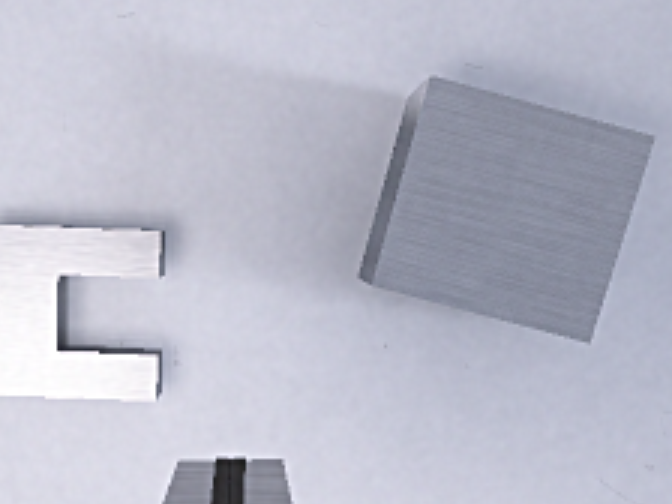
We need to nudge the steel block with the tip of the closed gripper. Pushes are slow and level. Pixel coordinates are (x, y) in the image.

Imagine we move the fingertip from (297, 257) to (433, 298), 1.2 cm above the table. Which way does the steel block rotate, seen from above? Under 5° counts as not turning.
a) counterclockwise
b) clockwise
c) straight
a
